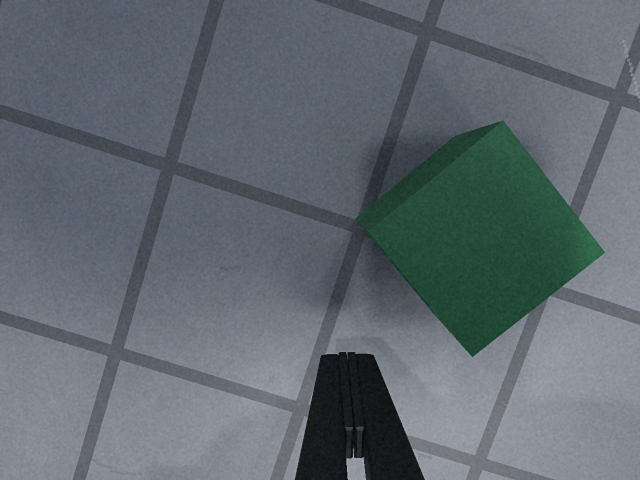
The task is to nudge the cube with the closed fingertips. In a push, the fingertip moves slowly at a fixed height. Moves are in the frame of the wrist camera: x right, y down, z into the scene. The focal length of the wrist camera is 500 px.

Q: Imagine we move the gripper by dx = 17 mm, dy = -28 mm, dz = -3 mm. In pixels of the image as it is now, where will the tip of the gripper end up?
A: (439, 222)

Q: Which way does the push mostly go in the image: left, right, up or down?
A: up

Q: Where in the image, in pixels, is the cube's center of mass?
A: (462, 233)

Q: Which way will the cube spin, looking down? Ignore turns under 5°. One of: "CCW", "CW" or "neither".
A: CW

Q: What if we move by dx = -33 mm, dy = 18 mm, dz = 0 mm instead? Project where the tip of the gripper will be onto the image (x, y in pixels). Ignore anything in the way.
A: (179, 458)
